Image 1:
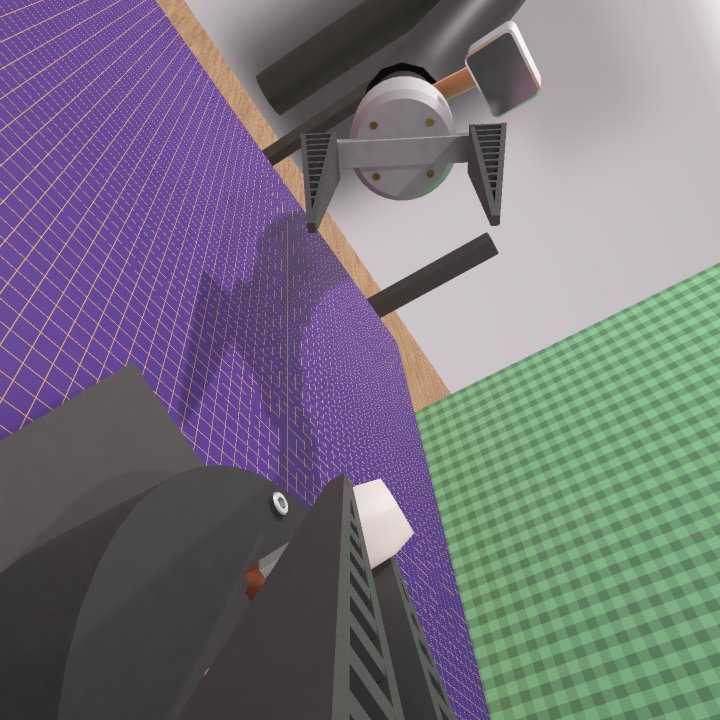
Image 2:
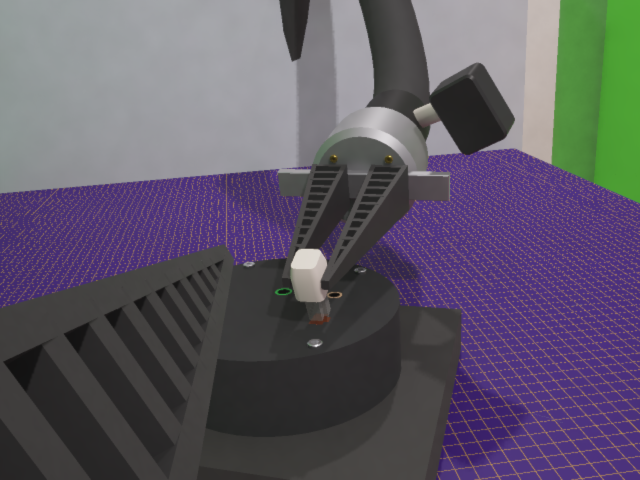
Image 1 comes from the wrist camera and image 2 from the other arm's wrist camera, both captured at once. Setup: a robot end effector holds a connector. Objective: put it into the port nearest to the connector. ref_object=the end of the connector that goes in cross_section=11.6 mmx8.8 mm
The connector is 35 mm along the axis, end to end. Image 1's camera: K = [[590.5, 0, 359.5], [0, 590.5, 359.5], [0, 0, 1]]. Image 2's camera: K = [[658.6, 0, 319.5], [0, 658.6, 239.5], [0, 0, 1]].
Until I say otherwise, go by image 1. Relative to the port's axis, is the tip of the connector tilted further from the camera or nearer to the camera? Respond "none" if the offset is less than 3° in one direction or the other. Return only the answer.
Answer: nearer

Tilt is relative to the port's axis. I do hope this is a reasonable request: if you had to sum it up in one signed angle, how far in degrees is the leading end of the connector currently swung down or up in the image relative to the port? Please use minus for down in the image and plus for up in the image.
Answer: -8°

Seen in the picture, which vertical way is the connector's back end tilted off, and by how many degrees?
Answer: Up, 8°
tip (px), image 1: [270, 584]
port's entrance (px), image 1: [260, 587]
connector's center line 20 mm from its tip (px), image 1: [344, 538]
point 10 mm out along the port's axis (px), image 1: [295, 572]
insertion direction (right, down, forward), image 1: [-0.86, 0.45, 0.25]
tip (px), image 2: [319, 312]
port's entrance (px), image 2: [318, 318]
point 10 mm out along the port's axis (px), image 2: [317, 300]
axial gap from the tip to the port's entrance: 3.2 mm
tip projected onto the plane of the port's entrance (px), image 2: [319, 318]
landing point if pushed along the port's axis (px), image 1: [259, 589]

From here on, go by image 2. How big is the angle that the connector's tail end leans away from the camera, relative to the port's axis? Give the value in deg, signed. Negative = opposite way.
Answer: -19

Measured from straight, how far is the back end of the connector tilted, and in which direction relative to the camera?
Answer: 19°, toward the camera
